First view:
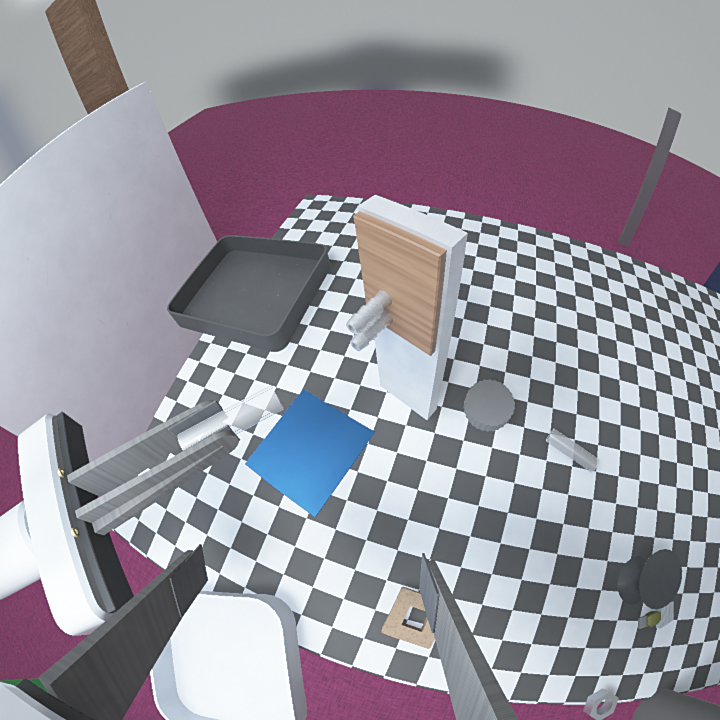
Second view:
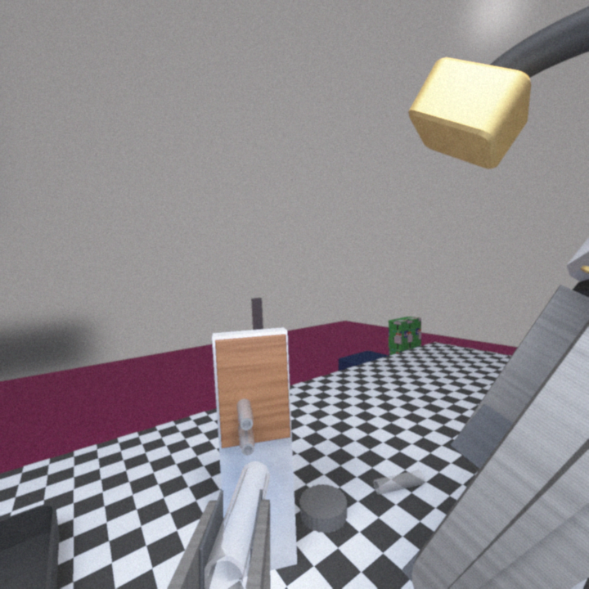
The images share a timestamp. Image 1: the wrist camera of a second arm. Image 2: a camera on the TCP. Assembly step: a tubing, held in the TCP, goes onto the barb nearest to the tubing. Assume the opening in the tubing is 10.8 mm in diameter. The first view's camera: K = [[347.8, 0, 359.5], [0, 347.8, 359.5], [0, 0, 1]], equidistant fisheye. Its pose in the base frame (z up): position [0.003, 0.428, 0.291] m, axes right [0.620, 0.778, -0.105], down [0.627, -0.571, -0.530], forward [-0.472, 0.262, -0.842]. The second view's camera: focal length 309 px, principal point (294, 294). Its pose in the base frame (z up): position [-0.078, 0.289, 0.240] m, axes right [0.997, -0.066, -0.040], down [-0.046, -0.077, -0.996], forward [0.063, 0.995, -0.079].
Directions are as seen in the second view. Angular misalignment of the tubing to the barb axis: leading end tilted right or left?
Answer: Right
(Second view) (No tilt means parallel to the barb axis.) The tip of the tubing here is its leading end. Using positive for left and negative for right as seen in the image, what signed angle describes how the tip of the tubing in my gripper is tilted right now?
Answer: -15°
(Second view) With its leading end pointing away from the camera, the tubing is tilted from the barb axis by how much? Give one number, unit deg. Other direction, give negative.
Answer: +7
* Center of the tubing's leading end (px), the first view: (277, 397)
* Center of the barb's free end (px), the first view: (351, 328)
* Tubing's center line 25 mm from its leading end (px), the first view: (233, 420)
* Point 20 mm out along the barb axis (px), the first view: (325, 352)
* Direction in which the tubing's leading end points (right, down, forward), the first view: [0.85, -0.45, 0.29]
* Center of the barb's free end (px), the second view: (246, 424)
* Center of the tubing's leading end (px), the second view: (255, 475)
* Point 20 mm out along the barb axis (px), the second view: (249, 440)
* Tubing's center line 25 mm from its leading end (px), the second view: (244, 512)
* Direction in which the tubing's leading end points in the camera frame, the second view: [0.05, 0.01, 1.00]
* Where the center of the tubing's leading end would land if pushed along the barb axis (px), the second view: (247, 421)
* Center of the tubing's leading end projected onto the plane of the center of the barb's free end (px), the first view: (351, 327)
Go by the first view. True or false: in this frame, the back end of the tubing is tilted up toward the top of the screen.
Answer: True
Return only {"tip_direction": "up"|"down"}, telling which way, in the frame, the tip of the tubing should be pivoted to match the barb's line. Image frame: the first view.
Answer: {"tip_direction": "up"}
